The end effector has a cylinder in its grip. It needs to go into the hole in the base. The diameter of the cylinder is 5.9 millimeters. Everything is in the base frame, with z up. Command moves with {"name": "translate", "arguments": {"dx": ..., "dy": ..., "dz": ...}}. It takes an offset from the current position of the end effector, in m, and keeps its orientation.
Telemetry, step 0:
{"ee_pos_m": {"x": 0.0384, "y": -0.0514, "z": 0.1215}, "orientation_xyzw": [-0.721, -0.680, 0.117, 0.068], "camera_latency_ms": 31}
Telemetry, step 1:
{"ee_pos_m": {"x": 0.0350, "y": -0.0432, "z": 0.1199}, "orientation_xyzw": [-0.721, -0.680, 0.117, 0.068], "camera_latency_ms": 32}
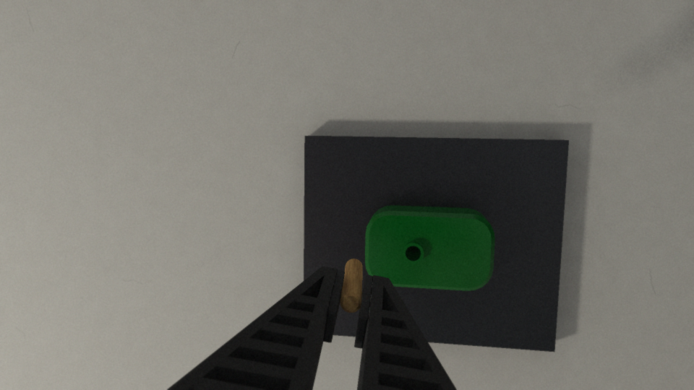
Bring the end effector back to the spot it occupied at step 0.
{"name": "translate", "arguments": {"dx": 0.0034, "dy": -0.0082, "dz": 0.0016}}

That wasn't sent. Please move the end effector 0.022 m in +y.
{"name": "translate", "arguments": {"dx": 0.0000, "dy": 0.0220, "dz": 0.0000}}

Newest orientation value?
[-0.721, -0.680, 0.117, 0.068]
